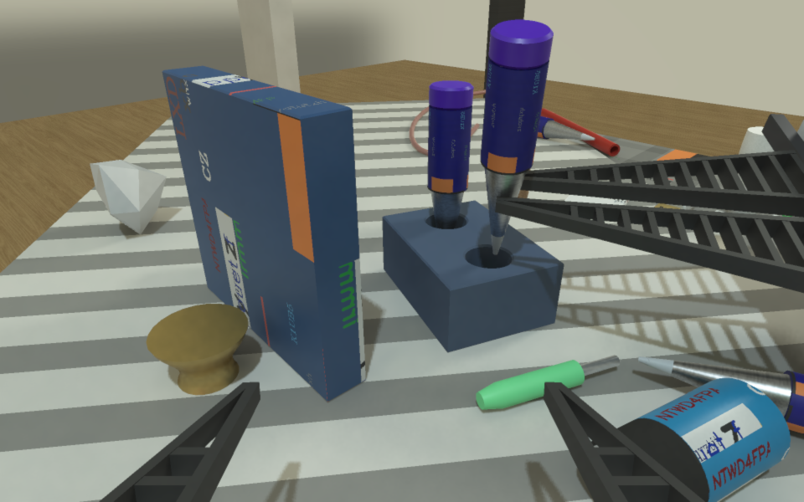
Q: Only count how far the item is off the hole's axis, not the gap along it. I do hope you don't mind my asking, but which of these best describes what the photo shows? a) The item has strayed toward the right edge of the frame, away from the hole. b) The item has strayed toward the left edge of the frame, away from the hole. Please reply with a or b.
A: a

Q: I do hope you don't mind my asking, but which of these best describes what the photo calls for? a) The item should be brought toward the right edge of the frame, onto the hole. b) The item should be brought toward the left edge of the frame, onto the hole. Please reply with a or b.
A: b

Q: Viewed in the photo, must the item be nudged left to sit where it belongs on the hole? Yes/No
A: Yes

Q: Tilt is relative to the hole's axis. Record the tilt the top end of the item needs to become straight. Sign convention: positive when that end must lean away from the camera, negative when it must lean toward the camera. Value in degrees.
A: 13°
